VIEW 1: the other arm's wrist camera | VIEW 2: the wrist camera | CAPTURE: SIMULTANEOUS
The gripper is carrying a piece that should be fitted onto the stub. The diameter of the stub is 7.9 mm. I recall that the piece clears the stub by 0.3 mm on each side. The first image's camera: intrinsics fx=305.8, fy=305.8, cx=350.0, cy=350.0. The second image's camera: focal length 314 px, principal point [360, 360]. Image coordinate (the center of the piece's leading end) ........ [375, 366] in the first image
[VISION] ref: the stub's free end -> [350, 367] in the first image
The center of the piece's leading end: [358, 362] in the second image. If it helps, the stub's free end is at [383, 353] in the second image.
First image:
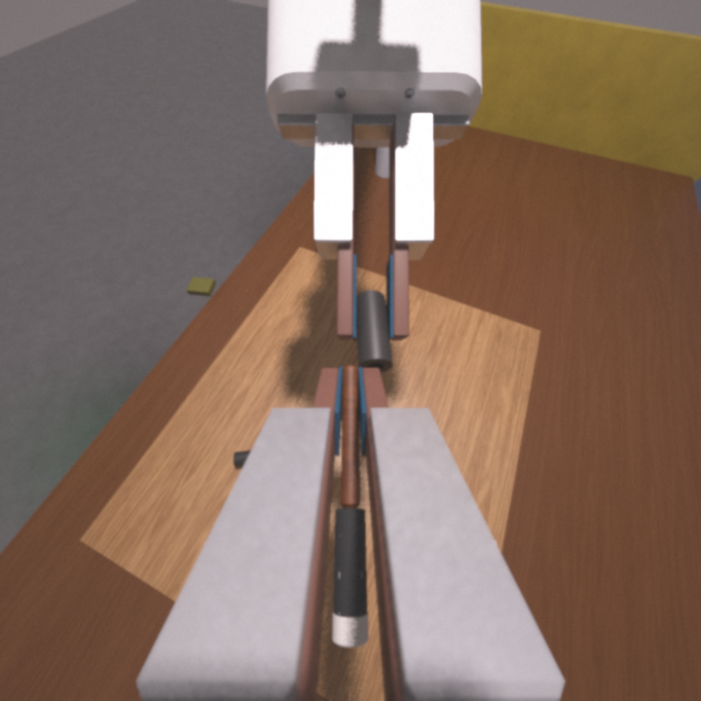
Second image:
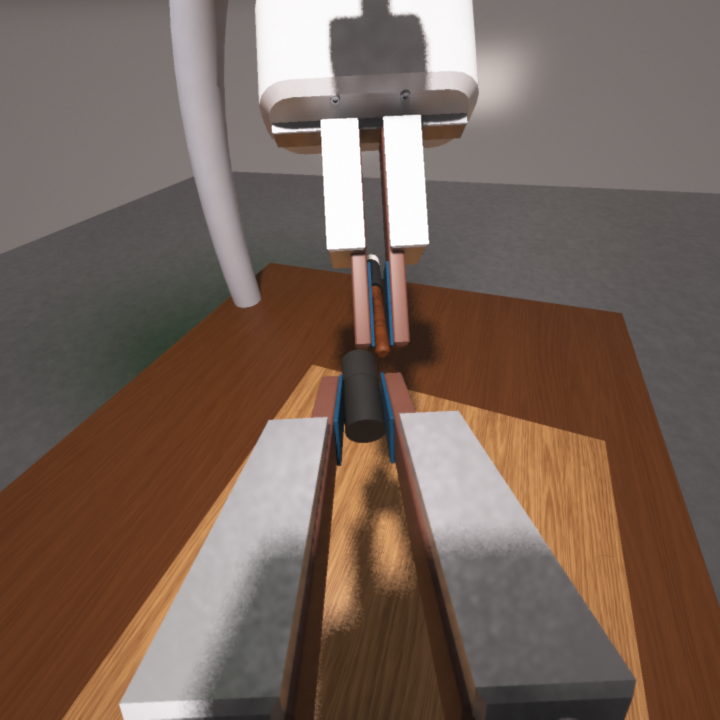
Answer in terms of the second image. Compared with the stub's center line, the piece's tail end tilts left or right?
Right
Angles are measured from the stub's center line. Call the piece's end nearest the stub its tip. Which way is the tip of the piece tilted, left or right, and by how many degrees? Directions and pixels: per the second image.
Left, 2 degrees
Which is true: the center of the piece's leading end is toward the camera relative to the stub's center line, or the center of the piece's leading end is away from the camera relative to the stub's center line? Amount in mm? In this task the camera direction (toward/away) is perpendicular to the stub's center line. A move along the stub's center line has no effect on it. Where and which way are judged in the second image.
2.6 mm away
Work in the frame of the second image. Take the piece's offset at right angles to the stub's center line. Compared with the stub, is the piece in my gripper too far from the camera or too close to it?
It's too far from the camera.
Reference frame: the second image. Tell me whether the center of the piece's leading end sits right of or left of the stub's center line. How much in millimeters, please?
12.7 mm left
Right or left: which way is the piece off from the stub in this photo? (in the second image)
It's off to the left.
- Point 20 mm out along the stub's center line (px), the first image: [350, 331]
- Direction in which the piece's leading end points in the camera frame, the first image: [0.04, 0.88, -0.47]
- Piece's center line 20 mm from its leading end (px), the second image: [361, 392]
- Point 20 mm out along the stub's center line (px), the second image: [387, 383]
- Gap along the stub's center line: 1.7 mm
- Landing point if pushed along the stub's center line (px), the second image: [358, 359]
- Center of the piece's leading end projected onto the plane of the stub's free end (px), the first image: [375, 369]
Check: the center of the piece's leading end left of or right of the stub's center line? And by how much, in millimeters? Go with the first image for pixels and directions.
12.4 mm right
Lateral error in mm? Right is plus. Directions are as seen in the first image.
12.4 mm
